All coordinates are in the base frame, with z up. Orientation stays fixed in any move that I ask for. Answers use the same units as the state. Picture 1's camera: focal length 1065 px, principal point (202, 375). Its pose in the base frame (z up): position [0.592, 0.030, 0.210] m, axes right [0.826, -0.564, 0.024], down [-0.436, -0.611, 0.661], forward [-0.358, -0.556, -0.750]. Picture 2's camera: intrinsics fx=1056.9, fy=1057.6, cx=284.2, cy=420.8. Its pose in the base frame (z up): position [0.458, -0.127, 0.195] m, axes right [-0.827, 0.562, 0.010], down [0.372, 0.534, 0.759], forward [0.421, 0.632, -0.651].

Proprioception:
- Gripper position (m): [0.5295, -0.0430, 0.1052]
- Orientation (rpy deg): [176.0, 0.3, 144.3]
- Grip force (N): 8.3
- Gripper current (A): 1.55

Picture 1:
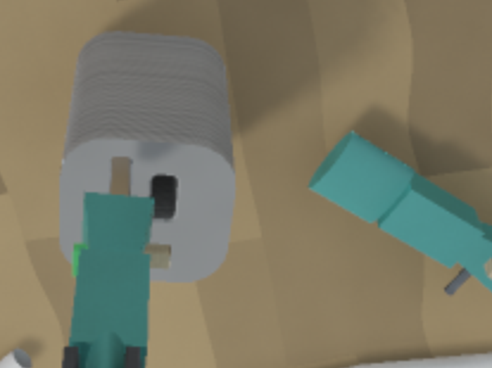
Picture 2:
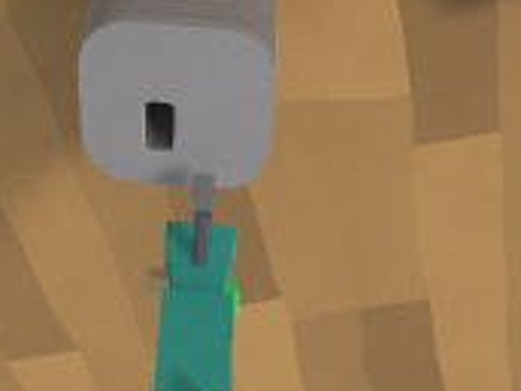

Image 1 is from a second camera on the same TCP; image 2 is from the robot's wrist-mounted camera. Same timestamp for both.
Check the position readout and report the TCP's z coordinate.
0.1052 m
